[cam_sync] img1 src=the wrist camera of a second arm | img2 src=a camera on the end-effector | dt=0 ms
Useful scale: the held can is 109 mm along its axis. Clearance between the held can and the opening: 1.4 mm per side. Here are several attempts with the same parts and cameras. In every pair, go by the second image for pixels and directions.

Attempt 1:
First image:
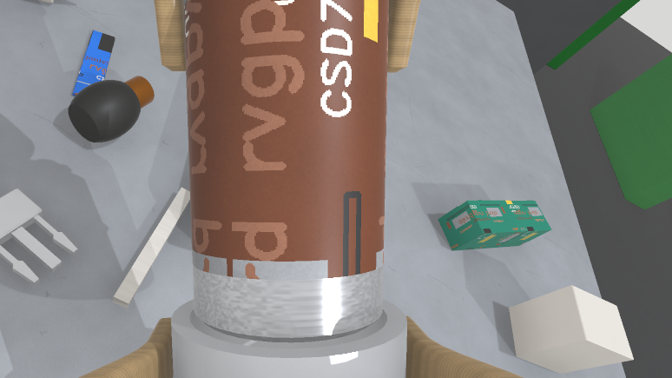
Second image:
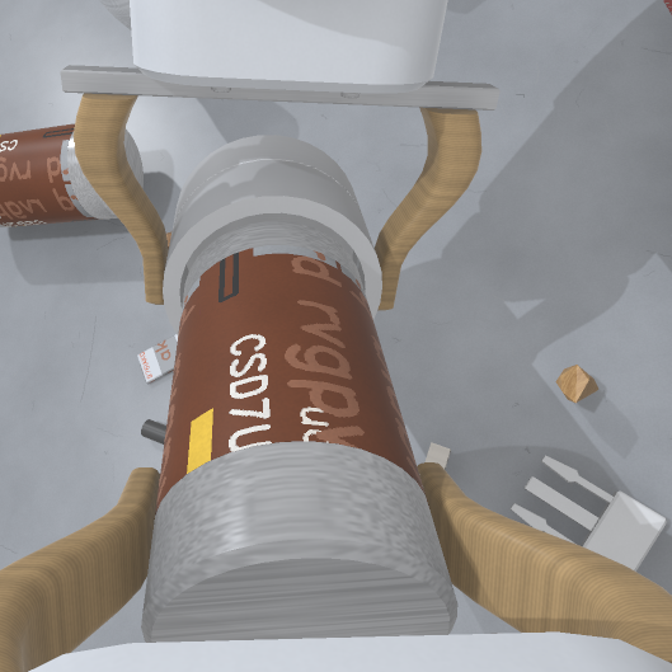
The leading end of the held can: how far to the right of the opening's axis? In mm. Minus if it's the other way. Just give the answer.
0
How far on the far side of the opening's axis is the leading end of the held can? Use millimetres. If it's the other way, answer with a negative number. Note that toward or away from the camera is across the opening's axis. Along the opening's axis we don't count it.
0
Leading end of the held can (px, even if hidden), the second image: (272, 297)
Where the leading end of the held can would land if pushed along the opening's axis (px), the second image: (272, 297)
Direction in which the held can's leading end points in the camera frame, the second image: [-0.03, -0.61, 0.79]

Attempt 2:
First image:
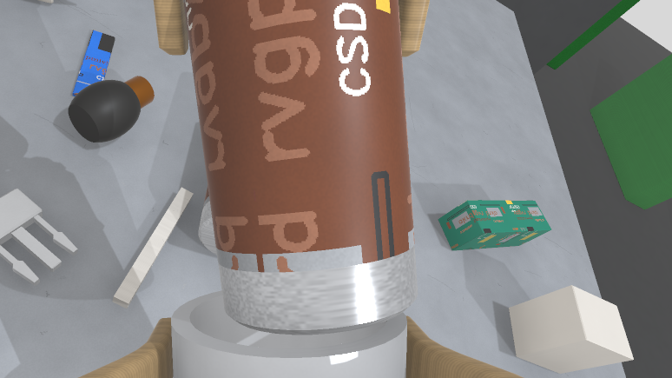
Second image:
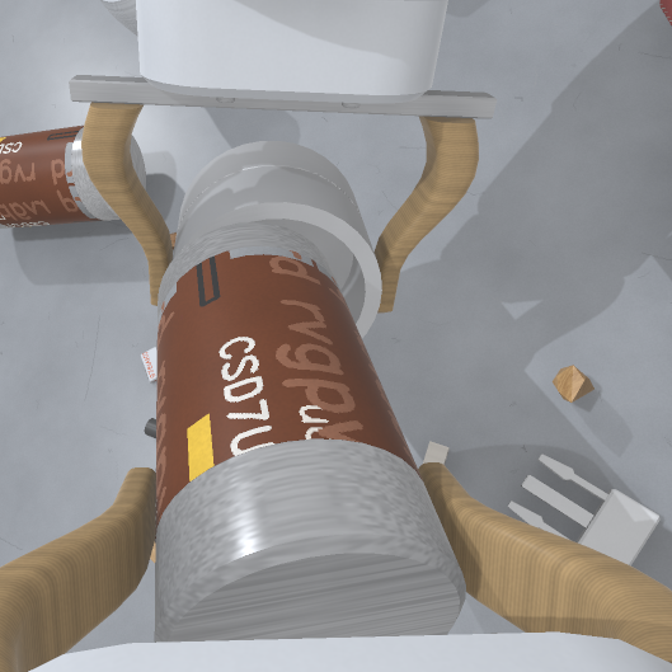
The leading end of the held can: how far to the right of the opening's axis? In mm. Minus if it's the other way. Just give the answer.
-9
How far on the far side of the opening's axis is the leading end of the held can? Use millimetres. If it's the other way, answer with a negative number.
-4
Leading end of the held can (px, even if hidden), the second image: (247, 299)
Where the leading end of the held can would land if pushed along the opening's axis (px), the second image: (247, 292)
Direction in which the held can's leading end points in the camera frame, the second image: [-0.13, -0.60, 0.79]

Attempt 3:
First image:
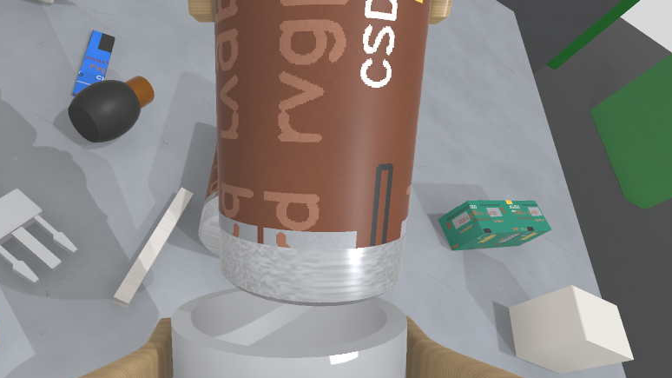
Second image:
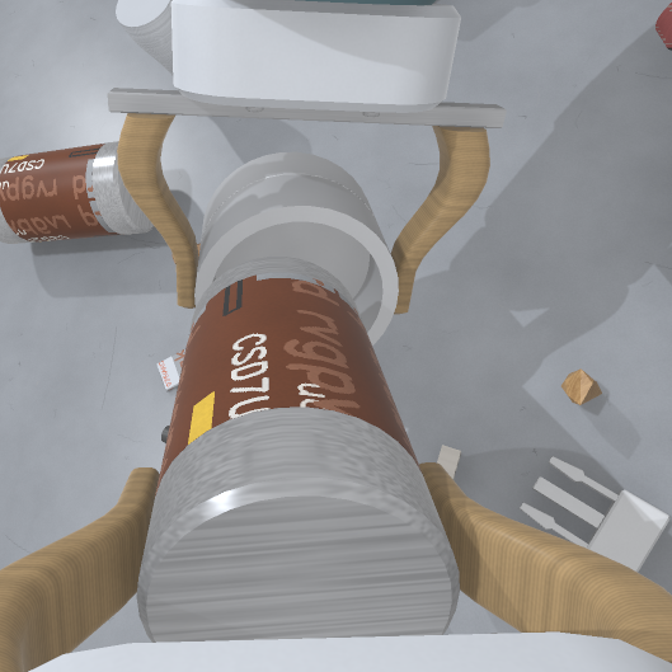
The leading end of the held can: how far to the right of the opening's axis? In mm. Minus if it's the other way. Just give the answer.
-8
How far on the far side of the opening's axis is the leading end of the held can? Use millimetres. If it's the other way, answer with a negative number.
5
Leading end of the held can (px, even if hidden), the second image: (275, 334)
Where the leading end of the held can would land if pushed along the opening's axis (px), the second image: (274, 315)
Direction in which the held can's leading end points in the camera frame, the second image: [-0.02, -0.44, 0.90]

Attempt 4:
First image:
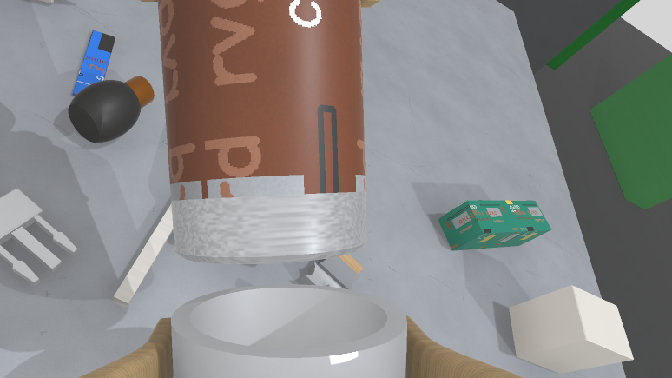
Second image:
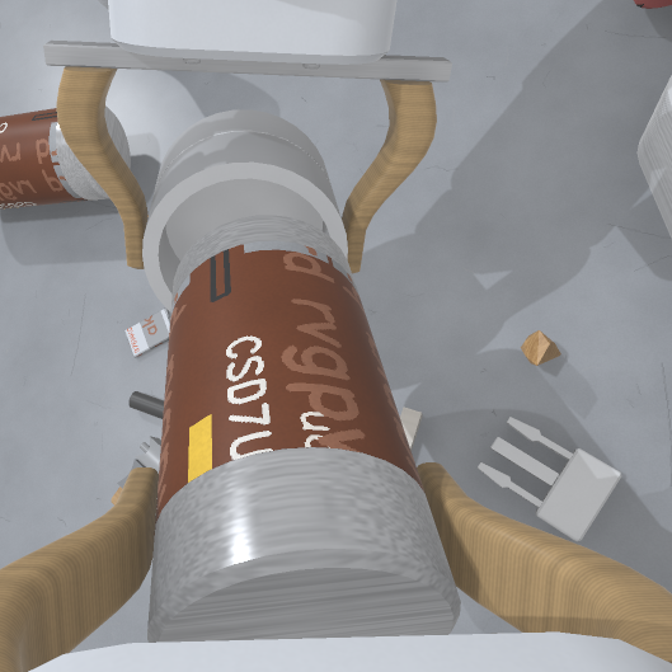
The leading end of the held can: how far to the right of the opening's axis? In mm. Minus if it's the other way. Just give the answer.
5
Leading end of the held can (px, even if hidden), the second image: (262, 291)
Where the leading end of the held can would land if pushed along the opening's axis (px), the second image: (260, 259)
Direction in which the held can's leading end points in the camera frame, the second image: [-0.07, -0.64, 0.77]

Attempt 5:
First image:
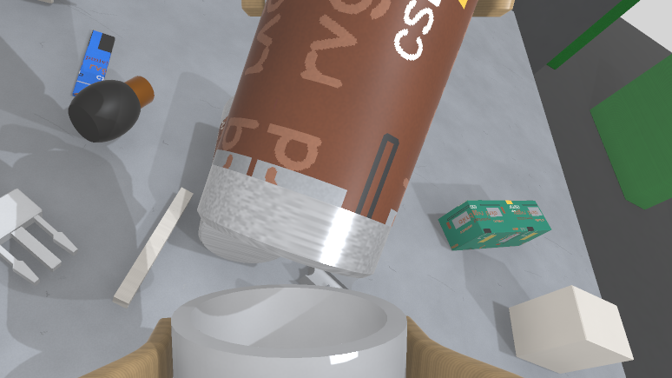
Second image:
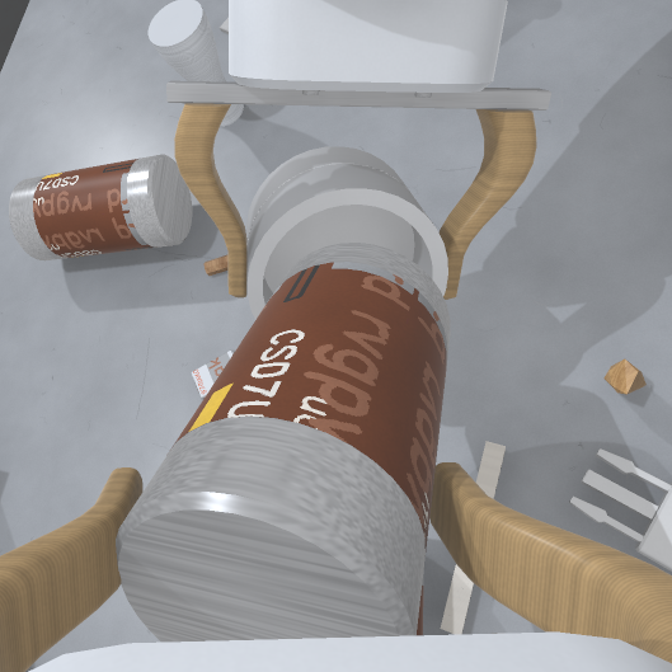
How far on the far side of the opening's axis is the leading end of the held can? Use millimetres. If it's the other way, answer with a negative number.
3
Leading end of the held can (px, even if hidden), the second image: (359, 322)
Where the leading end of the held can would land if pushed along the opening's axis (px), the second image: (349, 292)
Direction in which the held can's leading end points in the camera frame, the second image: [0.31, -0.50, 0.81]

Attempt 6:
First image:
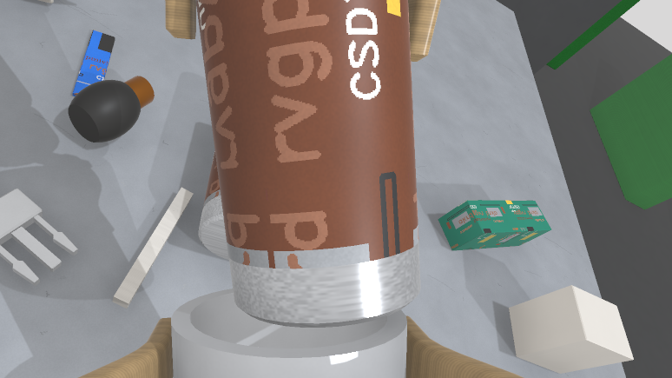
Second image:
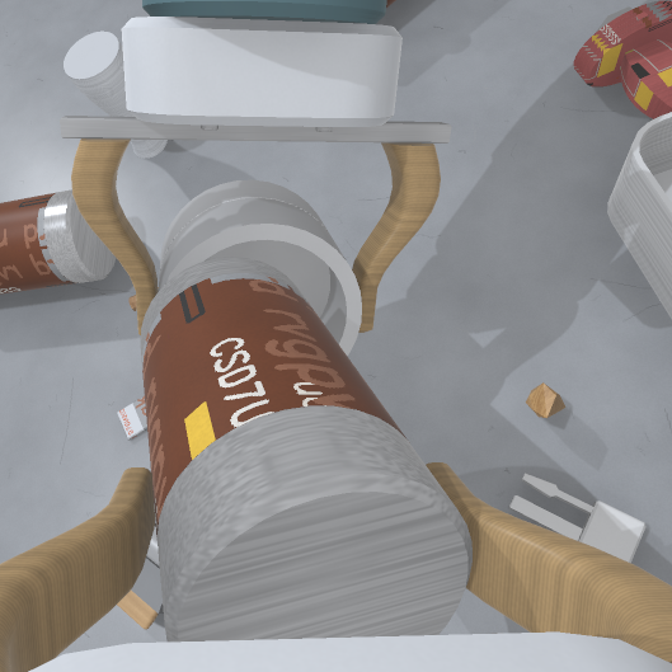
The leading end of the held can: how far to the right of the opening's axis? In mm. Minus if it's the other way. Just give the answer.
-12
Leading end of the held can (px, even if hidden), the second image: (226, 336)
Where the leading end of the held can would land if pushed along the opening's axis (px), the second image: (225, 328)
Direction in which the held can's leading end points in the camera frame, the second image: [-0.22, -0.44, 0.87]
